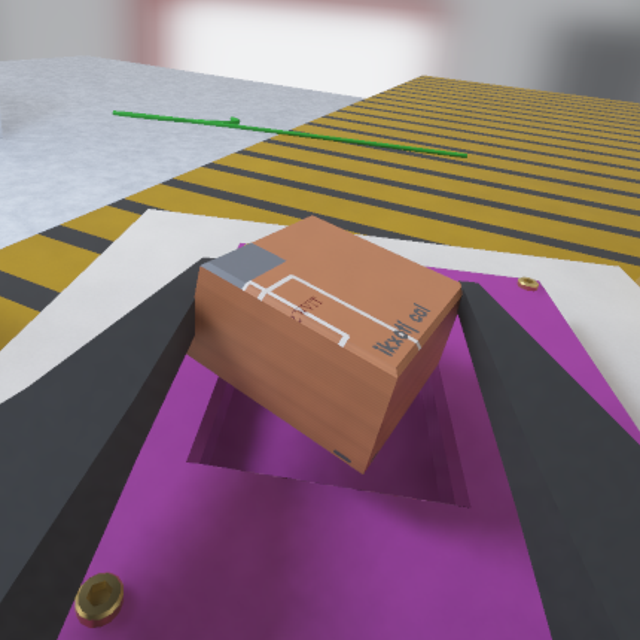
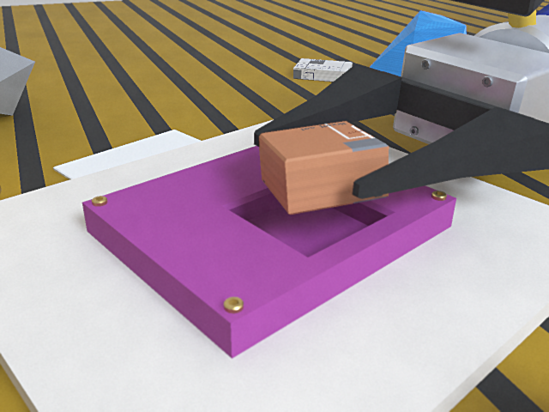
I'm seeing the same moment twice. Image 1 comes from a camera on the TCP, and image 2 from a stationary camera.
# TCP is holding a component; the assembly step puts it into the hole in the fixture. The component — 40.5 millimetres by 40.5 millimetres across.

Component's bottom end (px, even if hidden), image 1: (319, 362)
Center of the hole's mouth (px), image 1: (332, 388)
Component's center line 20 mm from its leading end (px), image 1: (342, 282)
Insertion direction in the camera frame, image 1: [-0.08, 0.94, 0.33]
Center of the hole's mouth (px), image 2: (307, 209)
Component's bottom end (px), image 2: (321, 189)
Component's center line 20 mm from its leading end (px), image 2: (319, 142)
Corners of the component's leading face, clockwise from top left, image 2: (264, 182), (347, 168), (385, 197), (290, 214)
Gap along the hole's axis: 9.3 mm
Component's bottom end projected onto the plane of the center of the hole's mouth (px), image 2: (320, 209)
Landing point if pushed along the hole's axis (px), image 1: (314, 397)

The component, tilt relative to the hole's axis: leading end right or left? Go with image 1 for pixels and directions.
Left

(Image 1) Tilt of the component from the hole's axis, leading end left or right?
Left

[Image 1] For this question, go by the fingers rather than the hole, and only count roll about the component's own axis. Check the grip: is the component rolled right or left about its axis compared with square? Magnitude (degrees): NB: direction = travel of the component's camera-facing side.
Left, 26°

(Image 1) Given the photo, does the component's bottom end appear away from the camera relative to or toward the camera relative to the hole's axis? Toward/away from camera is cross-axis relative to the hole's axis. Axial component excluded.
Toward

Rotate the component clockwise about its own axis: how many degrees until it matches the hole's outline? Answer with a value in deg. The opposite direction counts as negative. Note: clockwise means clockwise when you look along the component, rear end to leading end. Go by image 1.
-26

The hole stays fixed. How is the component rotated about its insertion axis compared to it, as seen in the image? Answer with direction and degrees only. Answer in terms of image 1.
clockwise 26 degrees

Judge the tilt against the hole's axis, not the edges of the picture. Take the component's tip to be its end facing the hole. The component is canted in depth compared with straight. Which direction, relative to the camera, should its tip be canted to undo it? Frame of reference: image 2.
Away from the camera

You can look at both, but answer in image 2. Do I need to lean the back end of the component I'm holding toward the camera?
Yes.

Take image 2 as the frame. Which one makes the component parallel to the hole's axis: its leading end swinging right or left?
Left

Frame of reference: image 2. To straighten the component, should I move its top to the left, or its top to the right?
Top to the right
